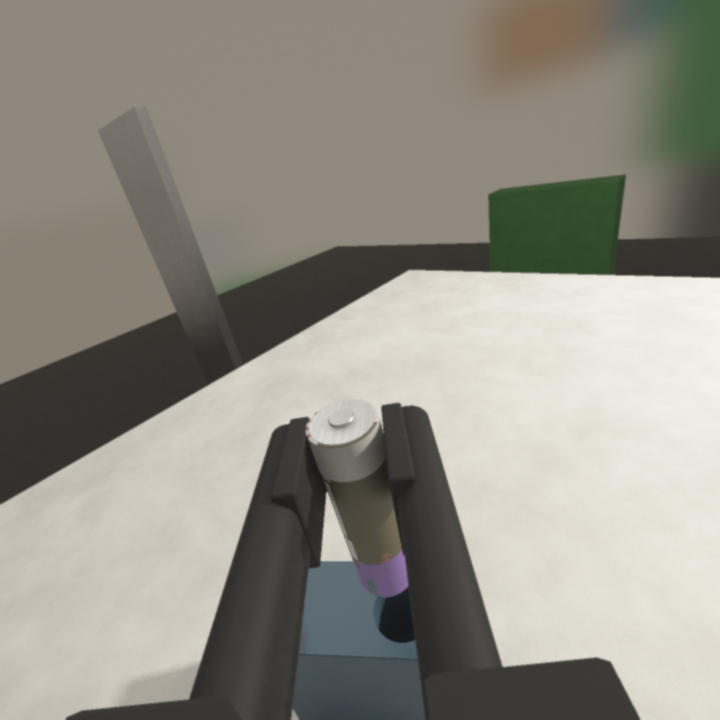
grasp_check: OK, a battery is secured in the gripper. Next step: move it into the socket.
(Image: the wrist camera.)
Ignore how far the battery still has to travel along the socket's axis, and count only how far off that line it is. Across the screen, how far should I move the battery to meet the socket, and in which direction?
2 mm to the right
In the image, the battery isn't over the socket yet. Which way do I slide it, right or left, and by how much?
Right, 2 mm
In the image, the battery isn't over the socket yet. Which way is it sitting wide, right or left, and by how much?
Left, 2 mm
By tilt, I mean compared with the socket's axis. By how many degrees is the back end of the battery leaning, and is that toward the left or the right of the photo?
1.9°, toward the left.
